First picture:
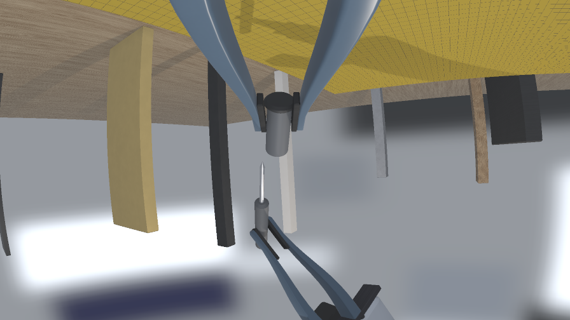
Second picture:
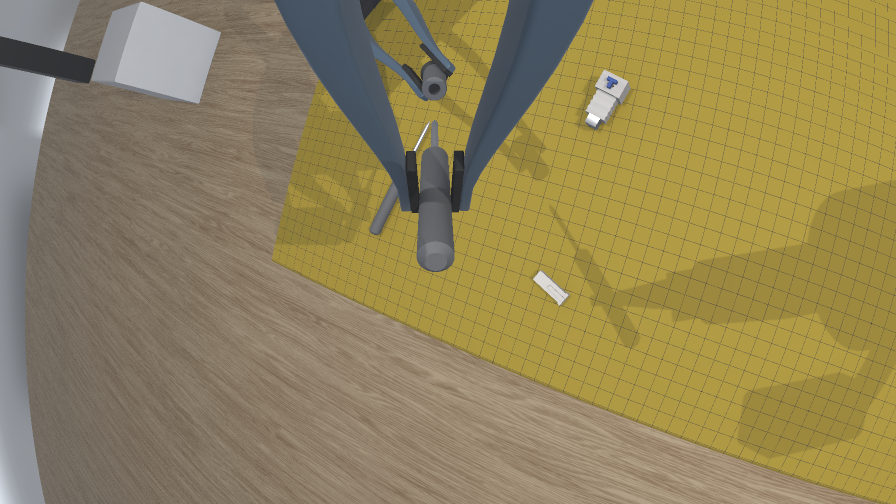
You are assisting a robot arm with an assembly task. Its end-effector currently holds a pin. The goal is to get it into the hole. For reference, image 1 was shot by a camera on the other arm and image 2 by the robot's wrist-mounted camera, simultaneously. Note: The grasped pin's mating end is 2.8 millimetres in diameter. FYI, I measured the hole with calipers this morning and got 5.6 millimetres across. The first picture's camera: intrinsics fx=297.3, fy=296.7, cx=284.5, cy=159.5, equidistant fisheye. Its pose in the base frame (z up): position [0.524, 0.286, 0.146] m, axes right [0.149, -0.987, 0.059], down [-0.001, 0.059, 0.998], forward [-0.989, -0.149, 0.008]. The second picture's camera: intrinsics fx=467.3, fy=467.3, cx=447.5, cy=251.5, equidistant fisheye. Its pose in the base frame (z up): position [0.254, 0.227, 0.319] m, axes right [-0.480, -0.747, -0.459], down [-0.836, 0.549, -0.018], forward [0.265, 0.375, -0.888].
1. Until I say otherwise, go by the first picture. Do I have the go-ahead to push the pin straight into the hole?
No. Move the pin 7 mm right and 6 mm closer to the camera. Then guide it straight in.
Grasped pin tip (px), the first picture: (262, 161)
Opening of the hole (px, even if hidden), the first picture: (276, 149)
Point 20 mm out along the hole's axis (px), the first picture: (275, 175)
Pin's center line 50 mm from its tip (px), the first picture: (261, 211)
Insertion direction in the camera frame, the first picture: [0.07, -0.69, -0.72]
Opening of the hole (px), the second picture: (434, 89)
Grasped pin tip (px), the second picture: (434, 120)
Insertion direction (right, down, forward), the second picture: [-0.03, -0.59, 0.81]
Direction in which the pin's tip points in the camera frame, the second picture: [-0.03, -0.59, 0.81]
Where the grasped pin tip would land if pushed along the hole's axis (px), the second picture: (434, 108)
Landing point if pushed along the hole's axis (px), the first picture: (262, 140)
